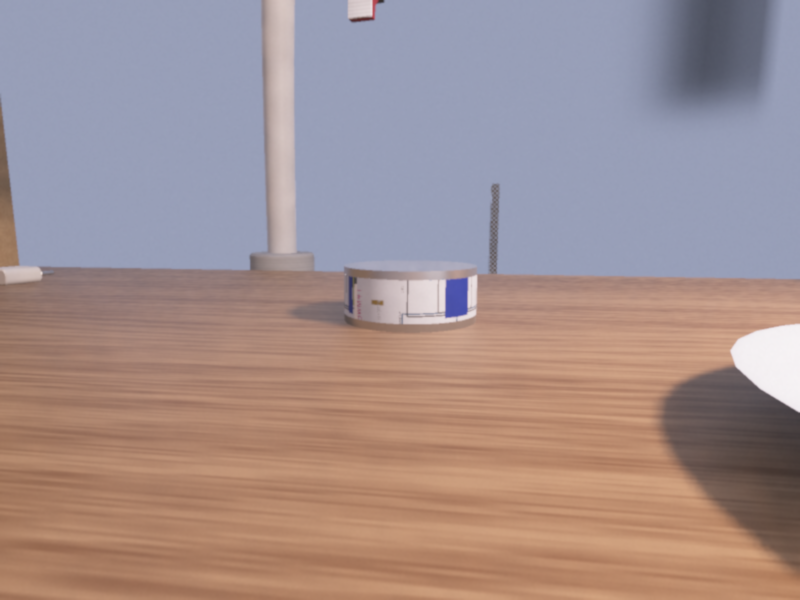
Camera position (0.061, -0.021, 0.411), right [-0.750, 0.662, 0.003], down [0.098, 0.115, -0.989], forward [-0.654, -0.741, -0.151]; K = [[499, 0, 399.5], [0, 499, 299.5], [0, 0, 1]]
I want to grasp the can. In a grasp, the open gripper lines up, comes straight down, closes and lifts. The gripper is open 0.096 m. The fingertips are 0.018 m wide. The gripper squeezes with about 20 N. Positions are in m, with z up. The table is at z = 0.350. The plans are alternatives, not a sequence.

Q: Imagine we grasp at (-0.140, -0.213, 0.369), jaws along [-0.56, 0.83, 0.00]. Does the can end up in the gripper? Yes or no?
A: No

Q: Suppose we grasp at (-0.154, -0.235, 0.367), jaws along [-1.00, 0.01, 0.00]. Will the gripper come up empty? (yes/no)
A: no

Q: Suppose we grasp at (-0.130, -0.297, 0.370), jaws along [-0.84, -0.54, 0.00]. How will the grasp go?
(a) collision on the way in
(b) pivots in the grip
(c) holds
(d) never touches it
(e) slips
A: e

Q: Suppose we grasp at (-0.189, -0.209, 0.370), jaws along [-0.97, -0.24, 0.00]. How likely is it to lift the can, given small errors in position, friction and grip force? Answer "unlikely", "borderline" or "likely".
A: unlikely

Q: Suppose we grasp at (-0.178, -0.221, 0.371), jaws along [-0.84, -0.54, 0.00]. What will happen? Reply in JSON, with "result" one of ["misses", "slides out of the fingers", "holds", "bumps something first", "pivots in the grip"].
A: {"result": "slides out of the fingers"}

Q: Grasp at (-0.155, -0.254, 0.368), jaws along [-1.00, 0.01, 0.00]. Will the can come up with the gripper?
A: Yes.

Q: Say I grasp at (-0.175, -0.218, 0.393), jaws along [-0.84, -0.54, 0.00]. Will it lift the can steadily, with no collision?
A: No.

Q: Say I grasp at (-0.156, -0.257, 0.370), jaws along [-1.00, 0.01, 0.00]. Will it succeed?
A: Yes.

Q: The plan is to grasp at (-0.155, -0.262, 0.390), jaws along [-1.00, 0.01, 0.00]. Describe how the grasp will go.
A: The fingers miss it, and close on air.

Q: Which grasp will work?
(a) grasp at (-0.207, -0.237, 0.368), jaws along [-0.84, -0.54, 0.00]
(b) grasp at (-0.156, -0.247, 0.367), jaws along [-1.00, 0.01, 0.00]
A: (b)
